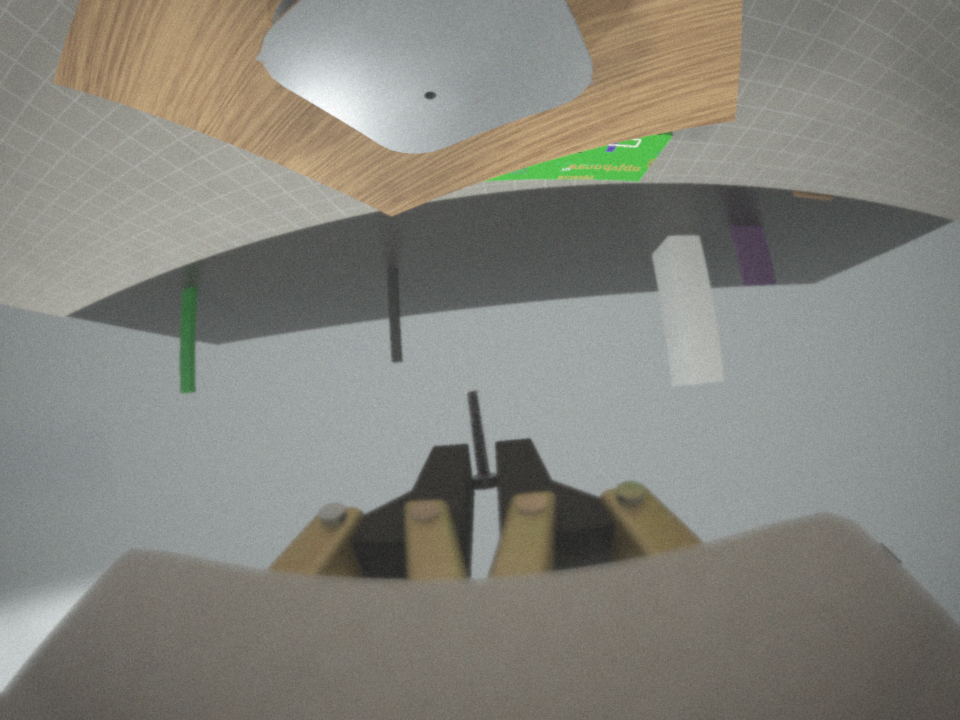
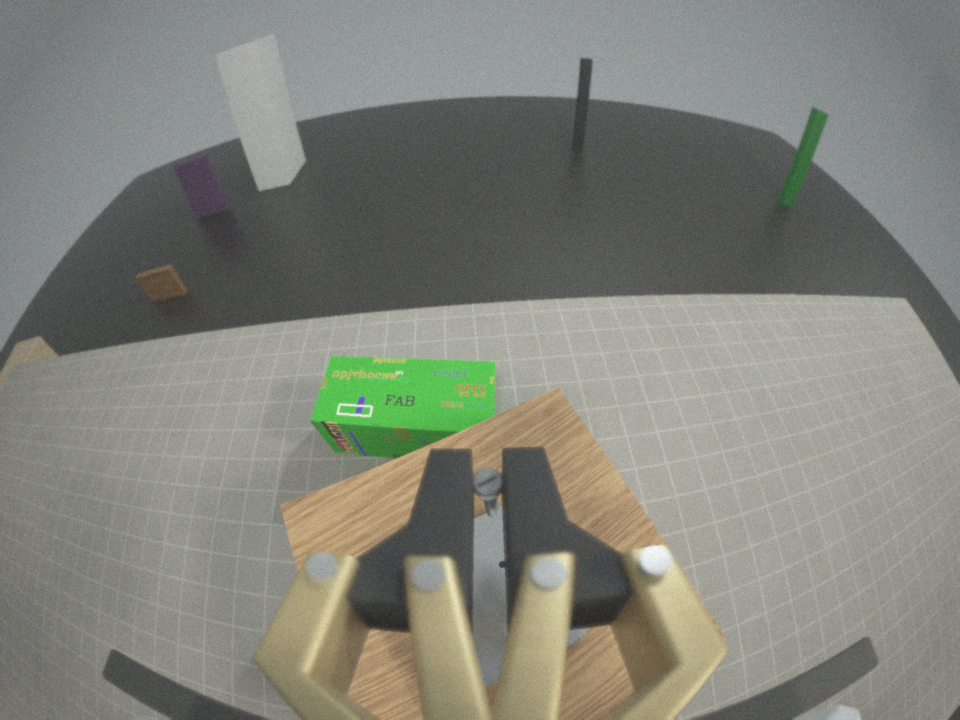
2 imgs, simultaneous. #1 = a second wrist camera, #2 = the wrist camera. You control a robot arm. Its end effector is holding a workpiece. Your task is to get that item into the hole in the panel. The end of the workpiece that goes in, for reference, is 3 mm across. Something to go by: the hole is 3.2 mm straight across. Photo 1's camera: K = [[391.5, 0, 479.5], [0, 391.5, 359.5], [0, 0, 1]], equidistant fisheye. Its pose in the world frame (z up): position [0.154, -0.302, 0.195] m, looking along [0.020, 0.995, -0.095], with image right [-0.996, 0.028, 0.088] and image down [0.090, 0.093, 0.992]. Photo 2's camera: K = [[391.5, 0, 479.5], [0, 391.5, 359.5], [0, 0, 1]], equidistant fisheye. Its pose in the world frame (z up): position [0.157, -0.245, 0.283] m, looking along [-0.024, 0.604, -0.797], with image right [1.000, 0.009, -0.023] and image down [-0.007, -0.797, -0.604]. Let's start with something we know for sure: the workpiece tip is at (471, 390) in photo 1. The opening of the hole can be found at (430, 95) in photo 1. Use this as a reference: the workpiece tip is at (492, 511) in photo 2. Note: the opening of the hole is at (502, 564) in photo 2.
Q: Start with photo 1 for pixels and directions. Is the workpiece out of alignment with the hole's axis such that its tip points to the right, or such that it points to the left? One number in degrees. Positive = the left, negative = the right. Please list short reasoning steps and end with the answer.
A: Tip at (471, 390)
20 mm back along its center line: (485, 484)
If it were straight, that would be at (480, 485)
The difference has a component of 5.1 px to the right
At about 4.77 px/mm, that's 5.1 / 4.77 = 1.1 mm
Its tail end leans asin(1.1 / 20) = 3° that way, so its tip points to the left
Answer: +3
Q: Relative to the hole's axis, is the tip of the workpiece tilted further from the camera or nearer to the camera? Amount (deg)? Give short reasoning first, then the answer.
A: If it were straight, the workpiece would be seen about 89° from end-on
It's seen about 90° from end-on
Its tail end leans 90 - 89 = 1° further from the camera, so its tip points nearer to the camera
Answer: Nearer, 1°
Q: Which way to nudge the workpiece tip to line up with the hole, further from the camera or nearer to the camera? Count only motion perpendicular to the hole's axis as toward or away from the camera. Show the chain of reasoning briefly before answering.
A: Tip at (471, 390), hole at (430, 95)
Gap along the axis ≈ 76.1 mm
Pushed straight in, it lands at (448, 100)
Its miss has a component of 6.1 px further from the camera
Scale that way ≈ 2.45 px/mm
Offset = 6.1 / 2.45 = 2.5 mm
Answer: Nearer
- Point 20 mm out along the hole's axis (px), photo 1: (432, 152)
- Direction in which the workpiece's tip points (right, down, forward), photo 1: [-0.14, -0.99, 0.08]
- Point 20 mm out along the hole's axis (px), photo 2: (504, 557)
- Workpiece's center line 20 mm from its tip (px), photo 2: (487, 482)
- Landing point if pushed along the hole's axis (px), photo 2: (491, 557)
